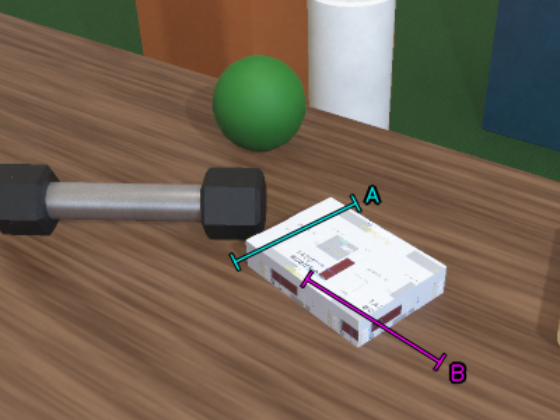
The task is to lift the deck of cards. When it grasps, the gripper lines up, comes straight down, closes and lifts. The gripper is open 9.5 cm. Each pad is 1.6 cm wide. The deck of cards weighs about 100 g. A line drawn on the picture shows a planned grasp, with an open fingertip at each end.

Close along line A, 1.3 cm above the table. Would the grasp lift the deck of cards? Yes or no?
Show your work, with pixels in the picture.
Open fingertips: [235, 262] and [355, 203]
Way in: clear.
The fingers overlap it by 0.6 cm from their tips.
Width at the pads: 6.8 cm
Once gripped, the pads press on it head-on.
Weight: about 100 g
Center of mass: [343, 266], 4.1 cm horizontally from the middle of where it's gripped
The pads can hold that.
Answer: Yes
